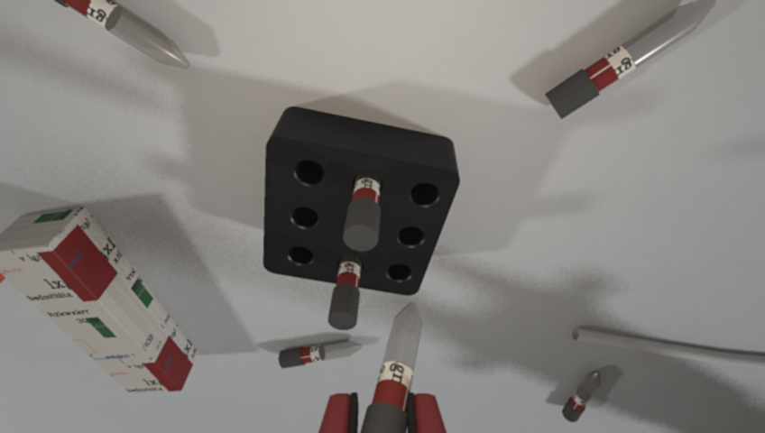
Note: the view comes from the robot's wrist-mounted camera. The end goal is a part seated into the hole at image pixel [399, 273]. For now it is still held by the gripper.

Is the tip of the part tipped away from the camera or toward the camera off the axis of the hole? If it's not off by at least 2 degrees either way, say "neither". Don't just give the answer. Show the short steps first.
Tip at (412, 304)
30 mm back along its center line: (394, 382)
If it were straight, that would be at (413, 388)
The difference has a component of 3.8 px toward the camera
At about 1.87 px/mm, that's 3.8 / 1.87 = 2.0 mm
Its tail end leans asin(2.0 / 30) = 4° that way, so its tip points away from the camera
Answer: away

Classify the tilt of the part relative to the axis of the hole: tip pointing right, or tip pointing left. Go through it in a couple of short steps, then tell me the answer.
Tip at (412, 304)
30 mm back along its center line: (394, 382)
If it were straight, that would be at (413, 388)
The difference has a component of 18.6 px left
At about 3.57 px/mm, that's 18.6 / 3.57 = 5.2 mm
Its tail end leans asin(5.2 / 30) = 10° that way, so its tip points right
Answer: right

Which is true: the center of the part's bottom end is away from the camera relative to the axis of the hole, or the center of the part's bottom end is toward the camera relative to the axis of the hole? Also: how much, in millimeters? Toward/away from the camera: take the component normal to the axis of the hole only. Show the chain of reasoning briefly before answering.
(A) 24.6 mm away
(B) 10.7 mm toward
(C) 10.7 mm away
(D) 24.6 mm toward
Tip at (412, 304), hole at (399, 273)
Gap along the axis ≈ 37.5 mm
Pushed straight in, it lands at (411, 231)
Its miss has a component of 41.8 px toward the camera
Scale that way ≈ 1.7 px/mm
Offset = 41.8 / 1.7 = 24.6 mm
Answer: D

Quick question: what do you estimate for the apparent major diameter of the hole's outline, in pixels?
24 px

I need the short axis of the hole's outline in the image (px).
16 px

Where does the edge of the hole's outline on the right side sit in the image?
(411, 273)

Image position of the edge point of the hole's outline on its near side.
(399, 264)

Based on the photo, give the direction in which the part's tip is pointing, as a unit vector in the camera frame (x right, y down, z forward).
[0.22, -0.56, 0.80]

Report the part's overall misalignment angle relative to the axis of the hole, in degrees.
11 degrees
